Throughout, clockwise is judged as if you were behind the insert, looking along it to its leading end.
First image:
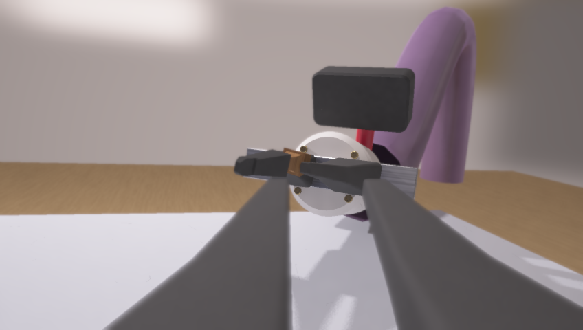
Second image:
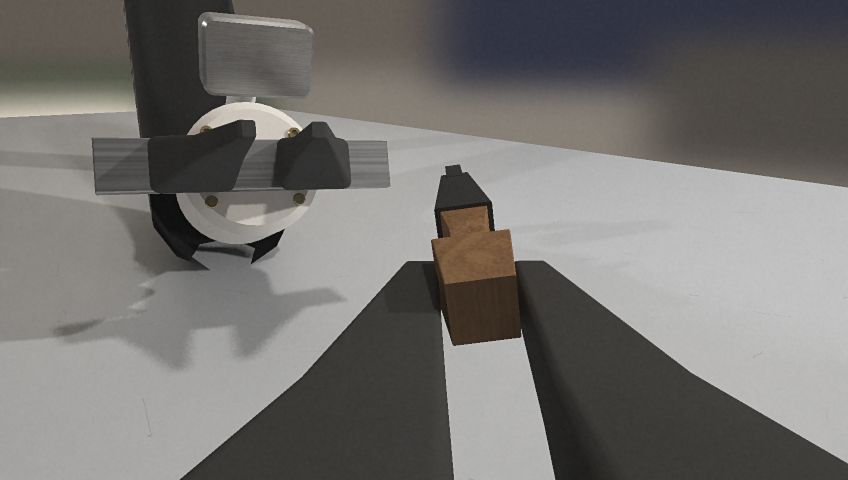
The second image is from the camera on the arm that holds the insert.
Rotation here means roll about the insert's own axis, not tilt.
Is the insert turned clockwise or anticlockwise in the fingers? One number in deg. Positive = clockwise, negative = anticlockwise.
-8
